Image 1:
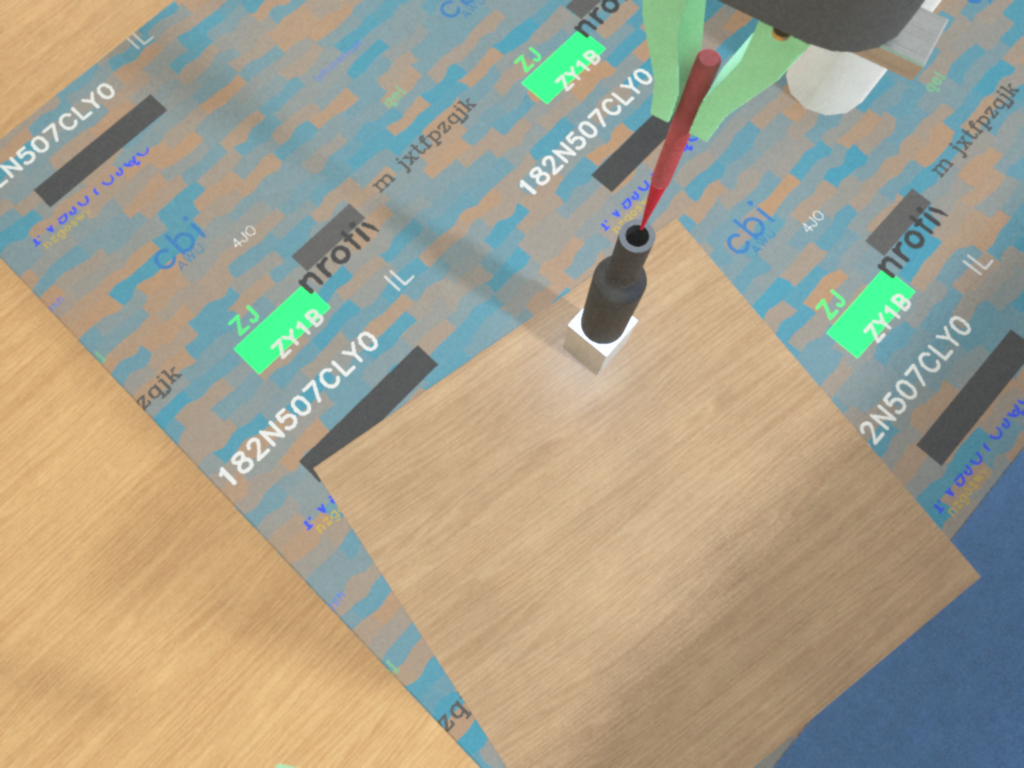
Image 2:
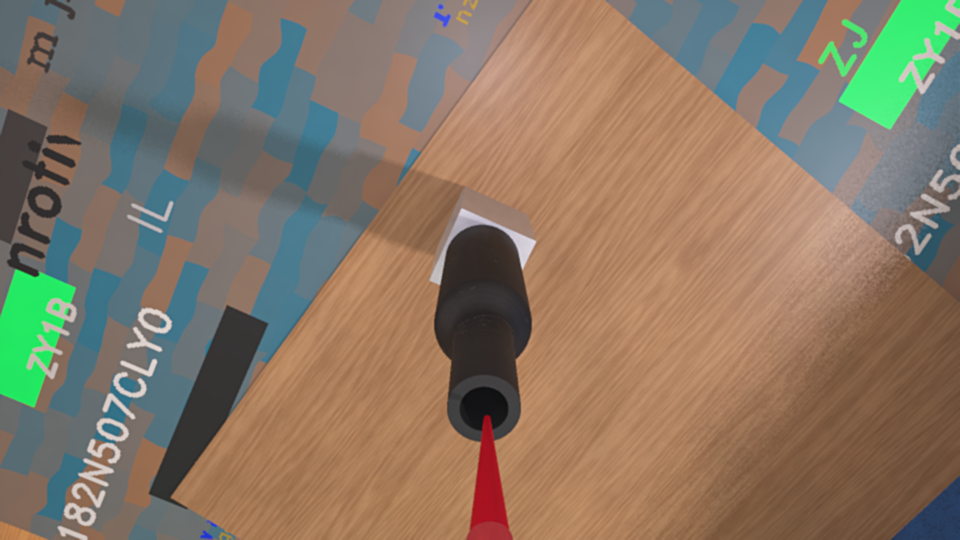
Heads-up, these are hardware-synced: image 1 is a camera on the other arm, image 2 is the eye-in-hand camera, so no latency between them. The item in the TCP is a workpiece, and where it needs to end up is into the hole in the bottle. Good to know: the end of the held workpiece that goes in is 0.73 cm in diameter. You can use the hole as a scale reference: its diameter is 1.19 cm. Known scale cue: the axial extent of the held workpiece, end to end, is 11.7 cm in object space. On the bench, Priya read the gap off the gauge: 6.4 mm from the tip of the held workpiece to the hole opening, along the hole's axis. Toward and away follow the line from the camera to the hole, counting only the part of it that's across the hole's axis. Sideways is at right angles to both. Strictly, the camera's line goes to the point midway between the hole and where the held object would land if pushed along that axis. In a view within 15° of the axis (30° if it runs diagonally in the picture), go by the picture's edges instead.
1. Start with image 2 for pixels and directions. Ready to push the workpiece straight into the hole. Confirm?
Yes. It's lined up and straight, so guide it straight in.
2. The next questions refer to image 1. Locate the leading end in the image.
(641, 228)
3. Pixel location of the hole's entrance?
(637, 235)
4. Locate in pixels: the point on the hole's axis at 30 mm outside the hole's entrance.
(648, 206)
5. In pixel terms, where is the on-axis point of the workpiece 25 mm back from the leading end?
(651, 203)
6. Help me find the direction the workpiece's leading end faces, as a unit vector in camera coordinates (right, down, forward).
[0.01, 0.23, 0.97]
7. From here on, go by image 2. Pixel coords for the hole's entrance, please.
(484, 409)
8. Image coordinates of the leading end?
(487, 418)
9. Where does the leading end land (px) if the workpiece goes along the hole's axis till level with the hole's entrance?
(486, 405)
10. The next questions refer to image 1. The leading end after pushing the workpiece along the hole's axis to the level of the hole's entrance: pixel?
(639, 234)
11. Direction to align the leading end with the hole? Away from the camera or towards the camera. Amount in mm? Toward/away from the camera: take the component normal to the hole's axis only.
towards, 1.0 mm
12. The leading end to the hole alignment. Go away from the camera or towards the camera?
towards
